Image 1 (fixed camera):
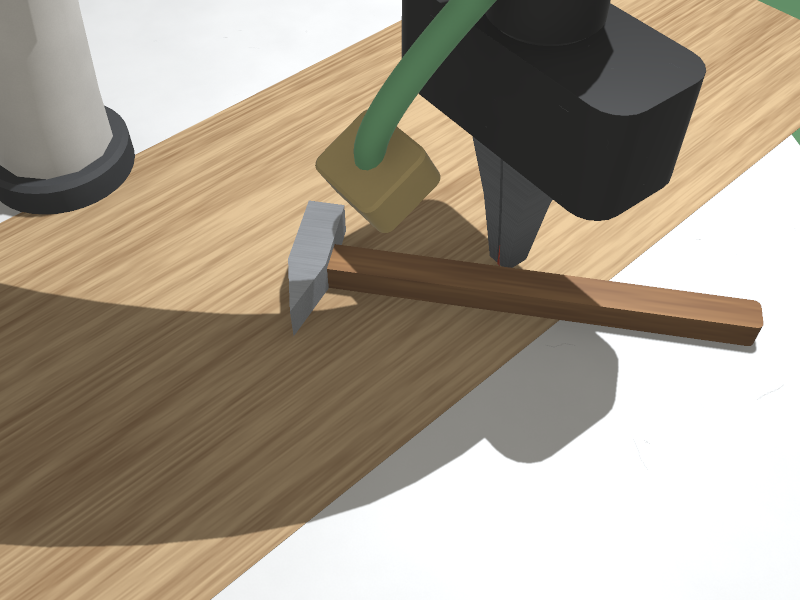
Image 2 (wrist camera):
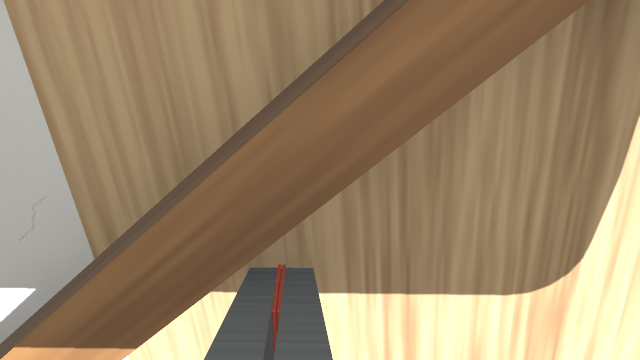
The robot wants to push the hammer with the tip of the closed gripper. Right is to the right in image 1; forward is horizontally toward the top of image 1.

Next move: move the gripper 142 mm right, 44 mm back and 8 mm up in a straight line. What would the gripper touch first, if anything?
The hammer
